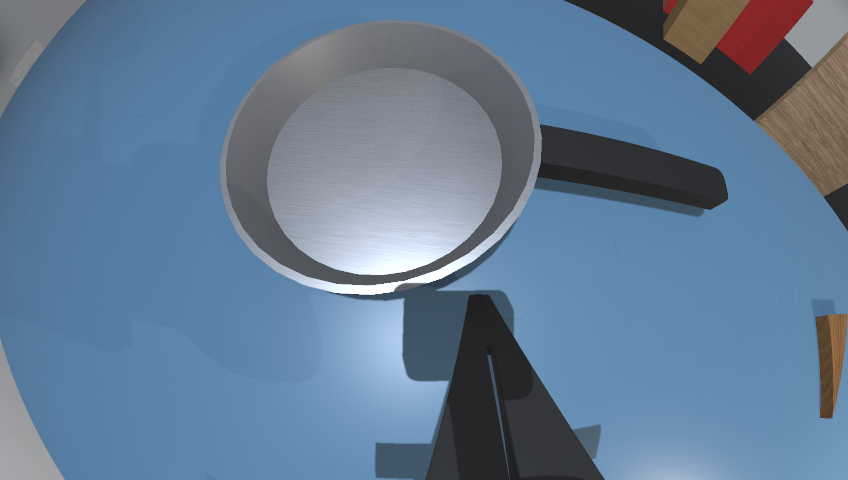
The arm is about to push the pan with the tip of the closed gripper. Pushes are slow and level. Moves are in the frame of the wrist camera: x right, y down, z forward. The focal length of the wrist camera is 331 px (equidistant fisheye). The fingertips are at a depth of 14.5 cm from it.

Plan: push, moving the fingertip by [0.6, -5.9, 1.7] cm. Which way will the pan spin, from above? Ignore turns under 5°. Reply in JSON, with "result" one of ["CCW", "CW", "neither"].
{"result": "CCW"}

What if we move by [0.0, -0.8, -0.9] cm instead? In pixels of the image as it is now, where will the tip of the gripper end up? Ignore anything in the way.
[481, 283]

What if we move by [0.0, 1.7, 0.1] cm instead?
[476, 333]
